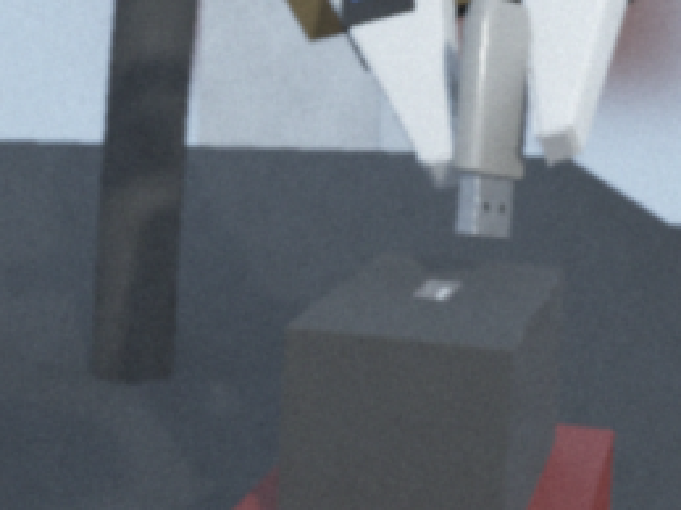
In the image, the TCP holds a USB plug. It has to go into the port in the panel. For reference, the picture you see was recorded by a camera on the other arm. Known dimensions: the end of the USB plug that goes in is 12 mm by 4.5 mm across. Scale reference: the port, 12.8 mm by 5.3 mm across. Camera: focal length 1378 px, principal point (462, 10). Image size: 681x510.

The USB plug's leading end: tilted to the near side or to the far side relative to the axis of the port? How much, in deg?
near side, 12°
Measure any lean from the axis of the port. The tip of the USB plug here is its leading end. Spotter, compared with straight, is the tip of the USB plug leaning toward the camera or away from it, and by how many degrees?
Toward the camera, 12°
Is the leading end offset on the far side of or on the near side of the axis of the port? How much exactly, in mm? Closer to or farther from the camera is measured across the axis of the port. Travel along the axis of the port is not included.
far side, 2.4 mm
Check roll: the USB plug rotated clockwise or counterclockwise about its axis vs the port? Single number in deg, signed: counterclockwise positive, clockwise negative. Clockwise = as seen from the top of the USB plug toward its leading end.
-26
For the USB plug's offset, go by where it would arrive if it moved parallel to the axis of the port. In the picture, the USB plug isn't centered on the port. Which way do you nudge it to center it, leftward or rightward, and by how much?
Leftward, 8.3 mm
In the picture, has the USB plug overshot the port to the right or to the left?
It has overshot to the right.
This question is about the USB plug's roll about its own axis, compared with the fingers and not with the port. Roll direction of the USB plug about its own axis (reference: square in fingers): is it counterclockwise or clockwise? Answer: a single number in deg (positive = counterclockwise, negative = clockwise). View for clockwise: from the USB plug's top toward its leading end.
-24
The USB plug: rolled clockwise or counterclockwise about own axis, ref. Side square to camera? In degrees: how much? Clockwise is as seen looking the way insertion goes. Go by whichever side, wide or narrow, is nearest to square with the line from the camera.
clockwise, 36°
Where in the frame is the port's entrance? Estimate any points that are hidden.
(437, 289)
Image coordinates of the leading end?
(482, 236)
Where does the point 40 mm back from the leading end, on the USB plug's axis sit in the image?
(498, 35)
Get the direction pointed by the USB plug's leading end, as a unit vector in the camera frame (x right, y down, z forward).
[-0.08, 0.98, -0.17]
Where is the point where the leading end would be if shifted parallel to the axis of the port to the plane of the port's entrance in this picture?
(479, 288)
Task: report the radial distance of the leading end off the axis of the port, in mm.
8.6 mm
